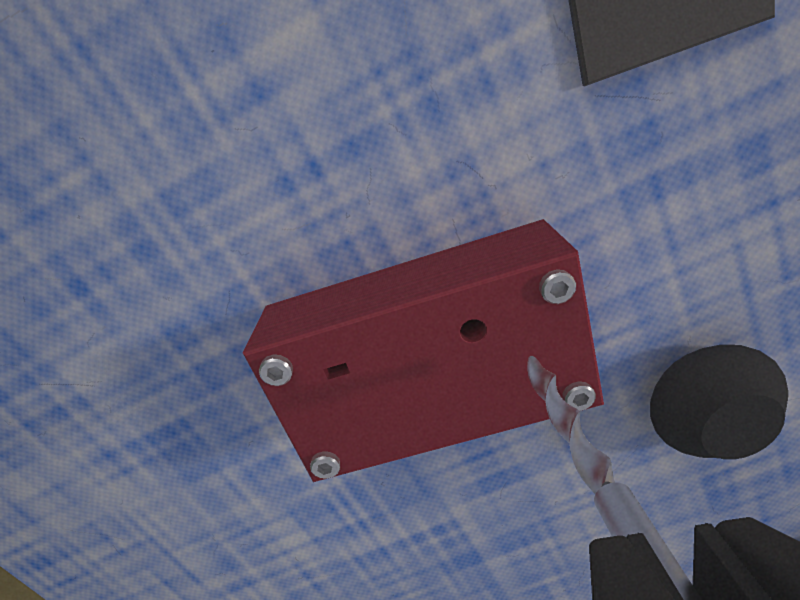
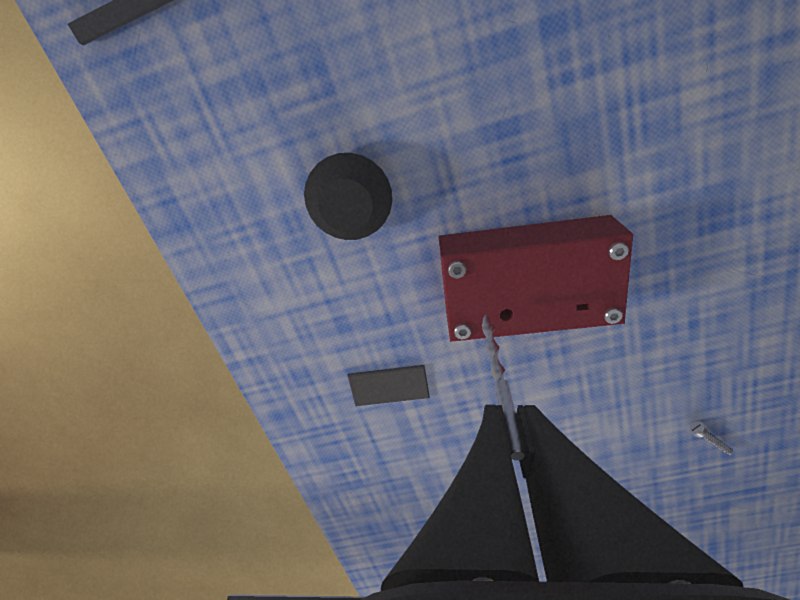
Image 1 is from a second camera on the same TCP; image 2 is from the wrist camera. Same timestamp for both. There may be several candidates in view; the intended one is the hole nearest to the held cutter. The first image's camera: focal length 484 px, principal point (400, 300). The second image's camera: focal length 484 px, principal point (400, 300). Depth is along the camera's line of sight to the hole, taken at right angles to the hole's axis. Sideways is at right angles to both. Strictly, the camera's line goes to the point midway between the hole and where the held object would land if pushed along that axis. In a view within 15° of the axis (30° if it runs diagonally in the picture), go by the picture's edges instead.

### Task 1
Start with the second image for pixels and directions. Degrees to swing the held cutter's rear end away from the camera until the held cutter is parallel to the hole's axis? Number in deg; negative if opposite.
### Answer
-6
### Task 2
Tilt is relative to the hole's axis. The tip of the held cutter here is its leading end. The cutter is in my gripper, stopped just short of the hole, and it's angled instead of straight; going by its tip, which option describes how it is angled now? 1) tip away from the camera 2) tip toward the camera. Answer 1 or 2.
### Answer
2
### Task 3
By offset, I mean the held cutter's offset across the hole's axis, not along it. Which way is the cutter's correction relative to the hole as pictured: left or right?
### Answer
Right
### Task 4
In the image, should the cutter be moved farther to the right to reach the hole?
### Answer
Yes
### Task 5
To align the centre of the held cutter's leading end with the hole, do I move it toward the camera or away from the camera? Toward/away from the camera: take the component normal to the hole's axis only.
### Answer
Away
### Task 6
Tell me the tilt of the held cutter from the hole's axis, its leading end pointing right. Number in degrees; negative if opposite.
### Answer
+2
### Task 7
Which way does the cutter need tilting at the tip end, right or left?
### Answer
Left
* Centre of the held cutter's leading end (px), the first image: (535, 365)
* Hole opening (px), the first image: (473, 331)
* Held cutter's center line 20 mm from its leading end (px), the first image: (571, 426)
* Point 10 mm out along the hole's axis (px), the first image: (482, 357)
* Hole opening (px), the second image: (506, 315)
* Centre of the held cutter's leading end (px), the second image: (486, 319)
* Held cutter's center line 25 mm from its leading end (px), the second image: (496, 363)
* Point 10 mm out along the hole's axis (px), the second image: (511, 328)
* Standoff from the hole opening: 10 mm
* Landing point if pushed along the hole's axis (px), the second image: (483, 306)
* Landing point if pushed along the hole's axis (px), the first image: (521, 339)
